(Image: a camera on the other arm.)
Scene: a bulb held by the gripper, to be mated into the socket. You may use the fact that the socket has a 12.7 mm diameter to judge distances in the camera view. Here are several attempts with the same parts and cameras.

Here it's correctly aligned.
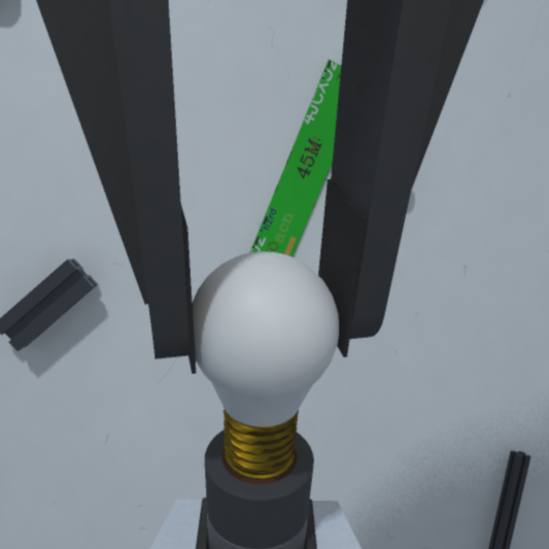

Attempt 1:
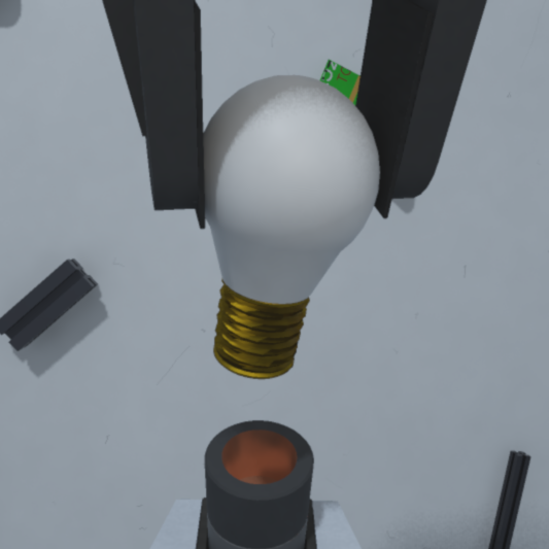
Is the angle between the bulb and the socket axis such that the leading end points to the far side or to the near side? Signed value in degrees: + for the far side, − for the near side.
-2
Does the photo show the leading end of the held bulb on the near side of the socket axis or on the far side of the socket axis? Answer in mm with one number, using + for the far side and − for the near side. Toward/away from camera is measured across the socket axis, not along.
-2
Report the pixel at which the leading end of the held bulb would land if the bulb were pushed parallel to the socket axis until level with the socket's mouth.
[251, 463]

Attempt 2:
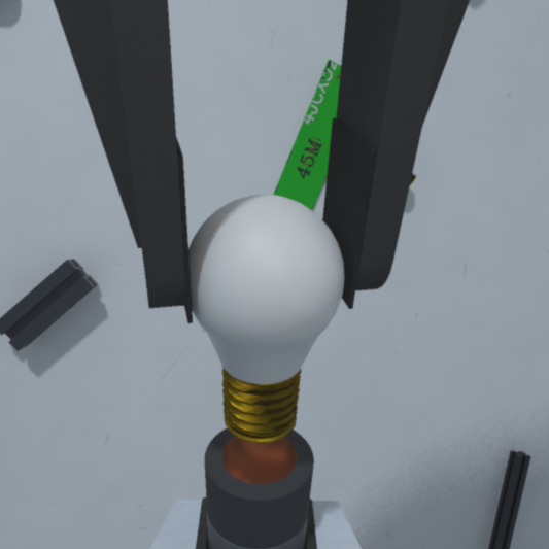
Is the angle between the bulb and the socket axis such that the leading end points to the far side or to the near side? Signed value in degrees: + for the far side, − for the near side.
0
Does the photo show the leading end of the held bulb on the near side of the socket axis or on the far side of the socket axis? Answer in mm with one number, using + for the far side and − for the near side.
0
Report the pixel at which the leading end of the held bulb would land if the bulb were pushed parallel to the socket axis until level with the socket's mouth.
[259, 454]

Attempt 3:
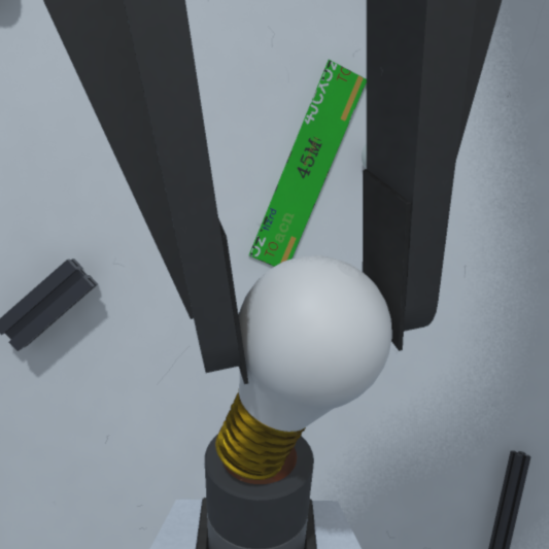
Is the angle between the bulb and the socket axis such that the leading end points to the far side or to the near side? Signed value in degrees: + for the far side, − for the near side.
1
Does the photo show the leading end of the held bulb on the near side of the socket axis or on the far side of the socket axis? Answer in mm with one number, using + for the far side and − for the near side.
-2
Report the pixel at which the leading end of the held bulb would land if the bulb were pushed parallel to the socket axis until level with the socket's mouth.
[248, 462]

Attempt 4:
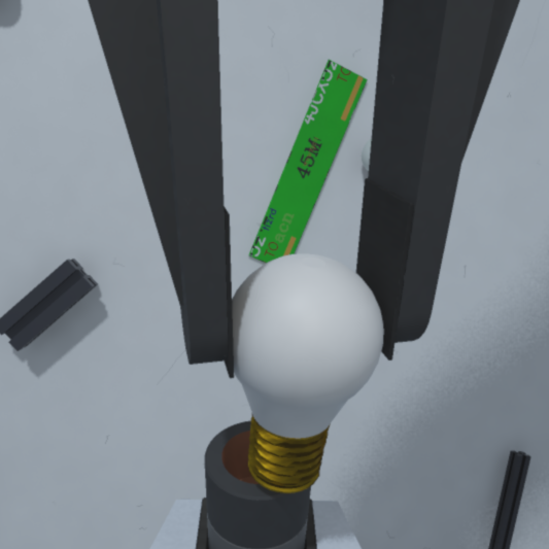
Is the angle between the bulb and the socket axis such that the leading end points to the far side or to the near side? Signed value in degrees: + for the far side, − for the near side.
-1
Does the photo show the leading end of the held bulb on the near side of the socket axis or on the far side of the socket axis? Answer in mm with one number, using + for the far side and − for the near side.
-4
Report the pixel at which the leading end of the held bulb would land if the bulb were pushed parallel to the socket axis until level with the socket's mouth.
[283, 475]

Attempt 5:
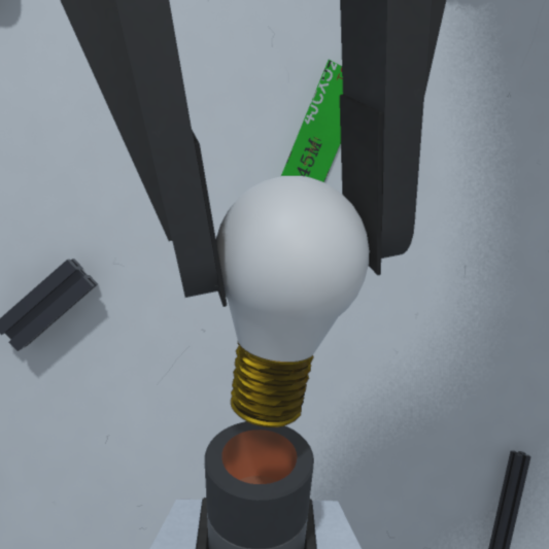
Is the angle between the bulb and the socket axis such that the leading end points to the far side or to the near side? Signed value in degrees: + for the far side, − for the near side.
-7
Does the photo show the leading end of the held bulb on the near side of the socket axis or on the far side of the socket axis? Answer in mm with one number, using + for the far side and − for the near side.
2
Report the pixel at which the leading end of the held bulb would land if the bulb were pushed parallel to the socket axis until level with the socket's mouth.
[263, 448]
